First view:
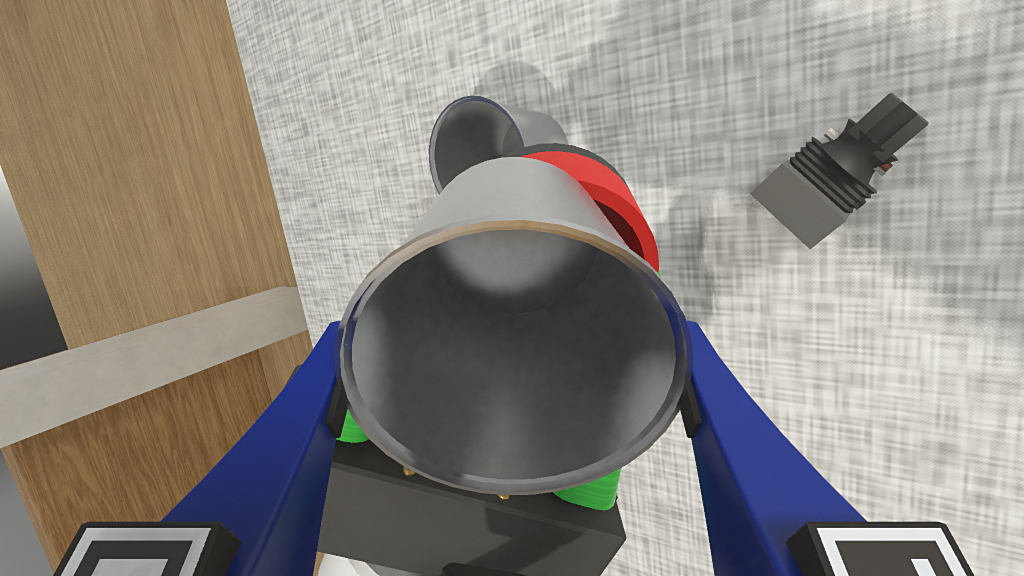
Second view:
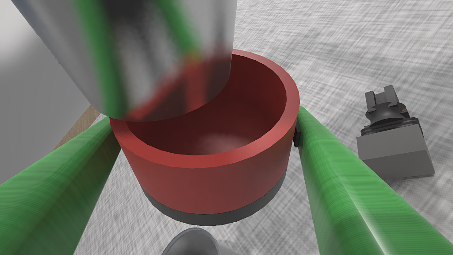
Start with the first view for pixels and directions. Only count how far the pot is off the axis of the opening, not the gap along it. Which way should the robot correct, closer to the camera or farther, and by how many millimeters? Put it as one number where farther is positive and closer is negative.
+13.8 mm

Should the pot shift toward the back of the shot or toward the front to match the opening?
Toward the back

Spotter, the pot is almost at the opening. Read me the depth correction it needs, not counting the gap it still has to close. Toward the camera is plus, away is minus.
-13.8 mm

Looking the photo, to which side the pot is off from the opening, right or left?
Left

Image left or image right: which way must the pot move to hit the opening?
Image right
